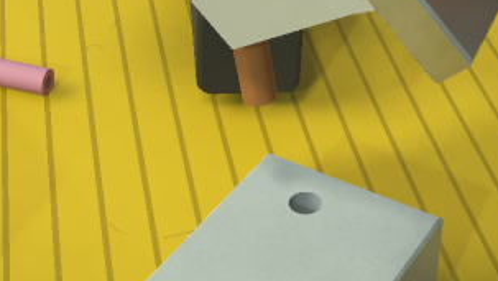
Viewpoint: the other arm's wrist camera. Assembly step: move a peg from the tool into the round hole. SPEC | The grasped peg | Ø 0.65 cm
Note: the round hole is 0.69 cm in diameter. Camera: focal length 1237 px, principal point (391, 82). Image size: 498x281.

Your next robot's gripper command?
Swing the peg's tail end 9° right and 3° towards the camera, pivoting on its tip. Shift the peg 8.9 mm right and 6.2 mm away from the camera. Then guide it straight in.
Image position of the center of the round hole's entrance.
(305, 203)
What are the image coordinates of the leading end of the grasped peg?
(260, 96)
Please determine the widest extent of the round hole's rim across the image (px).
33
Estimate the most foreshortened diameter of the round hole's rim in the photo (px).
22
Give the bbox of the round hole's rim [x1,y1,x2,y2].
[288, 192, 322, 214]
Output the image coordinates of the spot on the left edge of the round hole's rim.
(288, 203)
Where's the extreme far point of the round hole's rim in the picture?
(305, 192)
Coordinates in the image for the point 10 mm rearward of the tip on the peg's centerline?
(251, 51)
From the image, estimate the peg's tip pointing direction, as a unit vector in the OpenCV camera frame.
[0.10, 0.83, 0.55]
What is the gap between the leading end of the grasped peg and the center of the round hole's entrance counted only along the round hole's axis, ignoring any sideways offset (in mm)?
31.8
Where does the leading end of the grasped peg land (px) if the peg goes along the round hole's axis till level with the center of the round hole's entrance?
(261, 223)
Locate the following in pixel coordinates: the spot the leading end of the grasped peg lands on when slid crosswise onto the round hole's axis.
(308, 77)
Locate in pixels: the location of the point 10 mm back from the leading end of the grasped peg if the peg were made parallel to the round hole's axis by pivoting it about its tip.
(259, 52)
